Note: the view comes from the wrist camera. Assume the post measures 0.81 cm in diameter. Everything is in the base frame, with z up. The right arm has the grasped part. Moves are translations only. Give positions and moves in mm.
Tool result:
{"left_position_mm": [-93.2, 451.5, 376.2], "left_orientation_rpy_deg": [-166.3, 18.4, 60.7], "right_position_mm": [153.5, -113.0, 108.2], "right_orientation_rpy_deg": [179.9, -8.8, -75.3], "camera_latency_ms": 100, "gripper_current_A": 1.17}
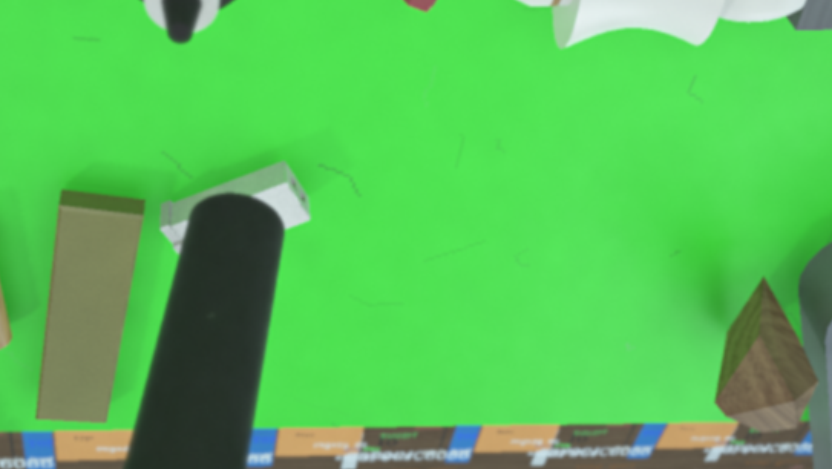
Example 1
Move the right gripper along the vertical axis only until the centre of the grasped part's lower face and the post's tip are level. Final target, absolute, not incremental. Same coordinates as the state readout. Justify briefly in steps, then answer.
Now at [153.5, -113.0, 108.2]
Move by [0.0, 0.0, -1.7]
x: 153.5 + 0.0 = 153.5
y: -113.0 + 0.0 = -113.0
z: 108.2 - 1.7 = 106.5
=> [153.5, -113.0, 106.5]
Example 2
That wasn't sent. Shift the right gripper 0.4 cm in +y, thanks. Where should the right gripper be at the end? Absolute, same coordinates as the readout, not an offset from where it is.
[153.5, -109.0, 108.2]
